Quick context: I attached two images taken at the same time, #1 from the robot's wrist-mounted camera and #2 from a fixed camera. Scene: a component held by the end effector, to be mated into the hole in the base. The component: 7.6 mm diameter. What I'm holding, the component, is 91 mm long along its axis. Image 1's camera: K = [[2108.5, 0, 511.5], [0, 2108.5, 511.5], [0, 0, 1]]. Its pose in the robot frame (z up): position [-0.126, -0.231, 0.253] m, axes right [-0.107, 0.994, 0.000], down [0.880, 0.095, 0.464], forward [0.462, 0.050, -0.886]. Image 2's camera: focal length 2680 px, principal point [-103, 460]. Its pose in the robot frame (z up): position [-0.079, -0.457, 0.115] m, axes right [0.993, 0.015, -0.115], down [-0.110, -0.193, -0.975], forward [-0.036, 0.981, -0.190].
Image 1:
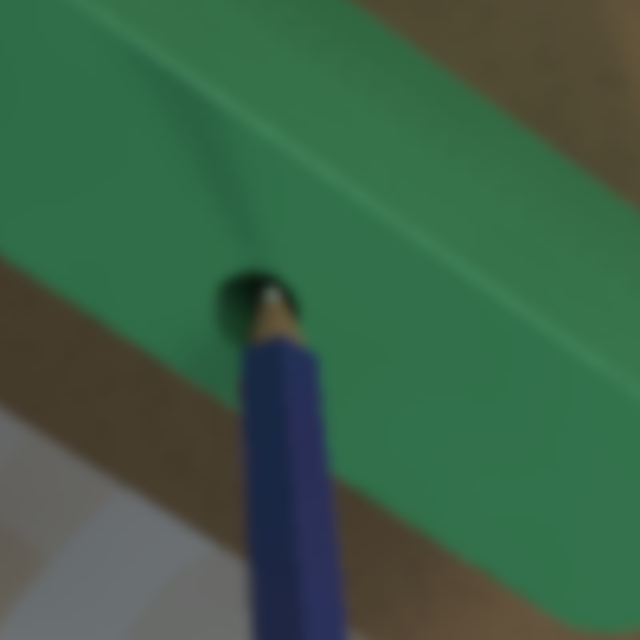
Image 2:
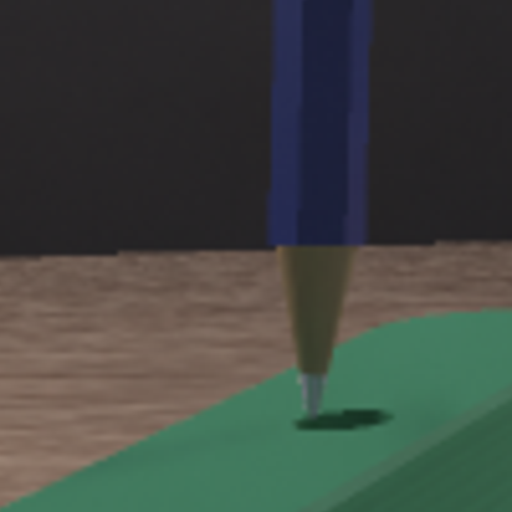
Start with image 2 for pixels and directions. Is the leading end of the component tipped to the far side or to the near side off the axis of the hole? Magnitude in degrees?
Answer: Near side, 9 deg
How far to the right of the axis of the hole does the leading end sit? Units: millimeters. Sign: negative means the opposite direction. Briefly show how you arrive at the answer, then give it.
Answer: Leading end at [312, 417], hole at [343, 420]
Gap along the axis ≈ 0.2 mm
Pushed straight in, it lands at [312, 420]
Its miss has a component of 30.3 px left
Scale that way ≈ 12.71 px/mm
Offset = 30.3 / 12.71 = 2.4 mm
Answer: -2.4
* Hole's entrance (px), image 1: [255, 311]
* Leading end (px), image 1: [271, 291]
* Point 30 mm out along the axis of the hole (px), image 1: [214, 456]
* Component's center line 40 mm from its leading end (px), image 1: [291, 555]
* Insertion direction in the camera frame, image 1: [0.00, -0.46, 0.89]
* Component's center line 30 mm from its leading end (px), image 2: [321, 39]
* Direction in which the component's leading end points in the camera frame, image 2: [-0.02, 1.00, 0.05]
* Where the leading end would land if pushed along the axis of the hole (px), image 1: [271, 290]
